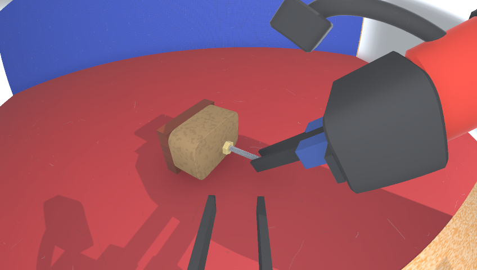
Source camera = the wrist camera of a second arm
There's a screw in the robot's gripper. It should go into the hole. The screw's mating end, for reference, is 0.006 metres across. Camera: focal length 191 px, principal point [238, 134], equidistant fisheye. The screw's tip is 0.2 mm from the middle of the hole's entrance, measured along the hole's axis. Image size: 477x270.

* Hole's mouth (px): [230, 148]
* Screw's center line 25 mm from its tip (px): [251, 156]
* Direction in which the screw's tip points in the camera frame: [-0.87, -0.32, 0.39]
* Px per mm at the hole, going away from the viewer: 0.4
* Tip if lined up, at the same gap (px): [230, 148]
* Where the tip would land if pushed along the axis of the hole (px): [230, 147]
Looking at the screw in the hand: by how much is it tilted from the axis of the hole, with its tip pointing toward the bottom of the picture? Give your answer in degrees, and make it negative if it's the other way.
0
